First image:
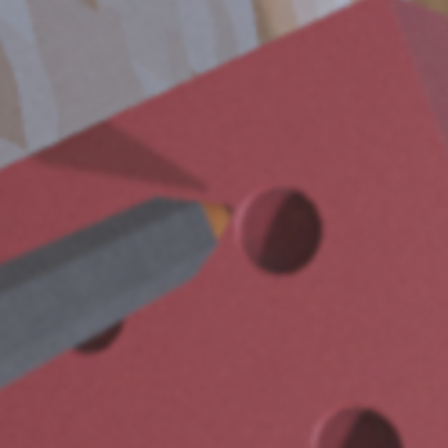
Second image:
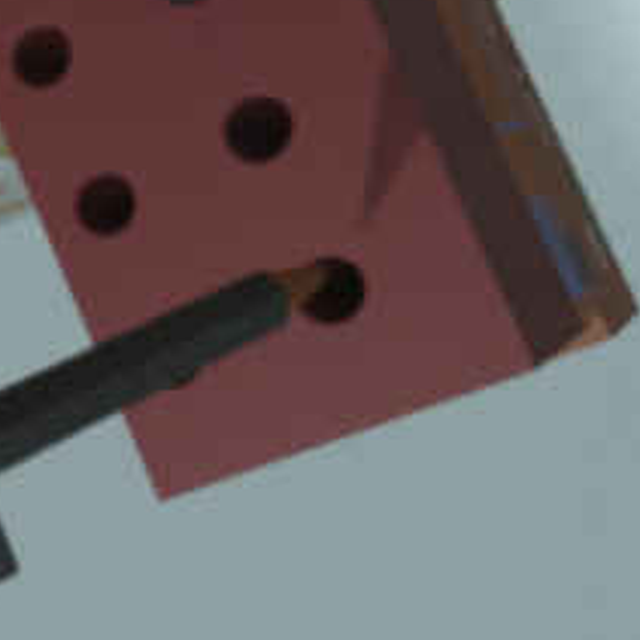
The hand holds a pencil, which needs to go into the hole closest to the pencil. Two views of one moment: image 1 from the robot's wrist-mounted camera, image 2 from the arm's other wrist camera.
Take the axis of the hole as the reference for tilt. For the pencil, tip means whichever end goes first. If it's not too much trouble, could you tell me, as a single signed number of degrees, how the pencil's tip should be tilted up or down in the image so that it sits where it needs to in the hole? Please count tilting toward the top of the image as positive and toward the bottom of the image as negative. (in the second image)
-10°
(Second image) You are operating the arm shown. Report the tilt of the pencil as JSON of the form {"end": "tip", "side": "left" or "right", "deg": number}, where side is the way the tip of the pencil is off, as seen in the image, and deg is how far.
{"end": "tip", "side": "right", "deg": 11}
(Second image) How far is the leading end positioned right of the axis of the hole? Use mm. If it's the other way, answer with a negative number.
1.4
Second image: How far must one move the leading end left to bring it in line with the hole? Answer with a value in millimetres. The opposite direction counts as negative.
1.4
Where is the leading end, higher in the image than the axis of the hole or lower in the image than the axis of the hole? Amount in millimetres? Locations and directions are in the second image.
3.3 mm higher
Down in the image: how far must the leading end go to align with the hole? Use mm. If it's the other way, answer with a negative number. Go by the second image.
3.3
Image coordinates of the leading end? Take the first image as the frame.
x=229, y=209
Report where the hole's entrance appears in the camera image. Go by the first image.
x=278, y=230
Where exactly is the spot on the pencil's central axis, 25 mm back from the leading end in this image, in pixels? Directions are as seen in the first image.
x=154, y=247
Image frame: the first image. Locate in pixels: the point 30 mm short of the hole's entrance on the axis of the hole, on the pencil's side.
x=143, y=207
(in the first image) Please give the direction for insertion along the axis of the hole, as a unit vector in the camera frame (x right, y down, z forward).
[0.59, 0.10, 0.80]
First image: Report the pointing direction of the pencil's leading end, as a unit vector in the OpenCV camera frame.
[0.46, -0.11, 0.88]
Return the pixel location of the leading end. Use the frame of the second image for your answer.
x=333, y=266
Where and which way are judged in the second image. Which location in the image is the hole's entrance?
x=329, y=289
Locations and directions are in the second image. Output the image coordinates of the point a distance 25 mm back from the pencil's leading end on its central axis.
x=232, y=316
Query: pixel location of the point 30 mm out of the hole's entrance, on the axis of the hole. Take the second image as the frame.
x=259, y=311
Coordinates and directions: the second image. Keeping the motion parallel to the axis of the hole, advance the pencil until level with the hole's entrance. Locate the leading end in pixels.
x=342, y=264
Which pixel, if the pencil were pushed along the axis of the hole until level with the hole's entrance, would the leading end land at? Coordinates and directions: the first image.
x=248, y=213
